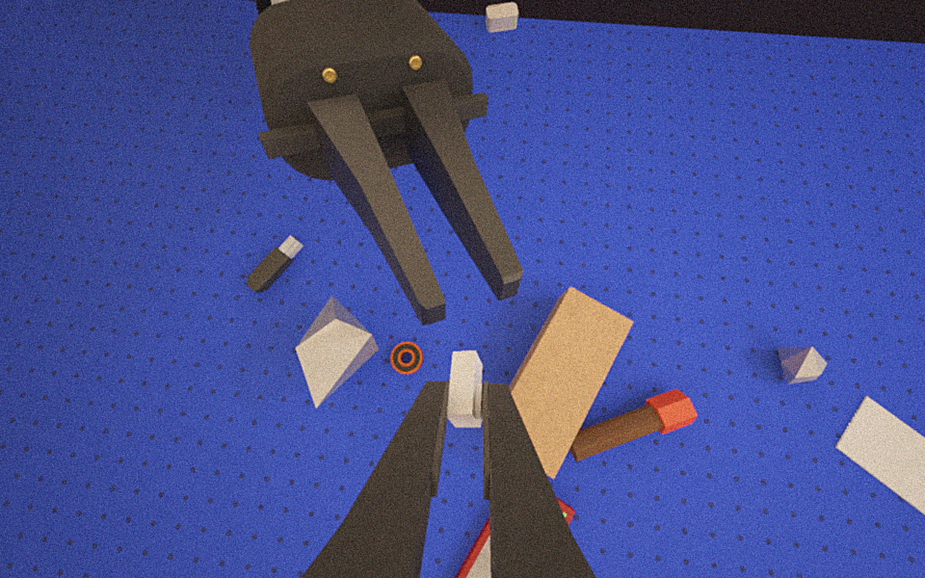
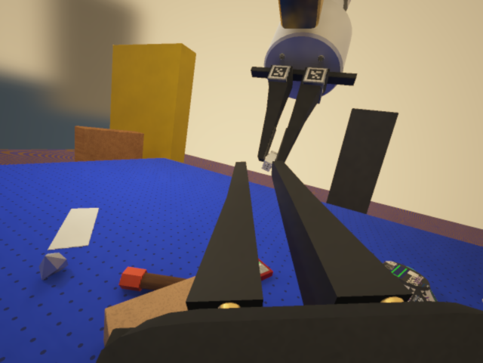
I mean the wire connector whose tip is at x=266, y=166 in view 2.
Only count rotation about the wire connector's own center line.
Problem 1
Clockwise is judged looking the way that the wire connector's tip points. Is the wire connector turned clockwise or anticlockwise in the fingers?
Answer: anticlockwise

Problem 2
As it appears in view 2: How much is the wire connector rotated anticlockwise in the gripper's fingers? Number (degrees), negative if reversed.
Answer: -14

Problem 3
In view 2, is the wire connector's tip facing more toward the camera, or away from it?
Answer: toward
